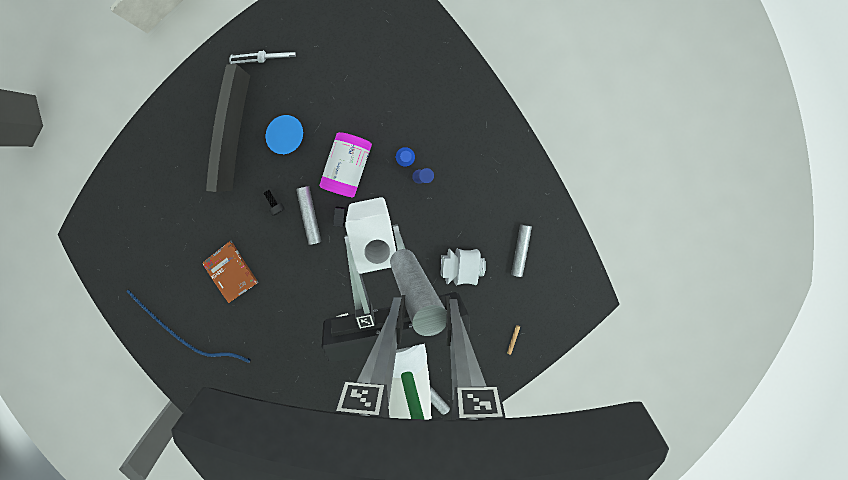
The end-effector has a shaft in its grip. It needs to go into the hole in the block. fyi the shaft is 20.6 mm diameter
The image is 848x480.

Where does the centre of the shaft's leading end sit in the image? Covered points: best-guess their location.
[402, 261]
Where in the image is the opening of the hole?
[377, 251]
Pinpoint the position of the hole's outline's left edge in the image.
[364, 254]
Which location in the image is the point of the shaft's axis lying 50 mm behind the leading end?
[416, 290]
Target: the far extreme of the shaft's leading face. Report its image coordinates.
[405, 272]
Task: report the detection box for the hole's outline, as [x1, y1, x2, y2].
[364, 239, 390, 263]
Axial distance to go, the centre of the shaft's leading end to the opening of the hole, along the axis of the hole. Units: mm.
11 mm
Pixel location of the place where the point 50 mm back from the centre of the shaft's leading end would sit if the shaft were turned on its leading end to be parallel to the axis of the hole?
[411, 291]
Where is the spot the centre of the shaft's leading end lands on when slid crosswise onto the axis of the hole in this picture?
[377, 257]
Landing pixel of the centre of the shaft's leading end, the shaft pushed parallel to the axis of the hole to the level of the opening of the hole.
[401, 256]
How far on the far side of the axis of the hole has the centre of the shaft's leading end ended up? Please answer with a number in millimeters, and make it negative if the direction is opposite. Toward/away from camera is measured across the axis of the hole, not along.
8
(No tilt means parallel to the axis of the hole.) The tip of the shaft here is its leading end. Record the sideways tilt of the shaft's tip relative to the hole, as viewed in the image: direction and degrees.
Left, 3°
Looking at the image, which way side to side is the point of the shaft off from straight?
Left
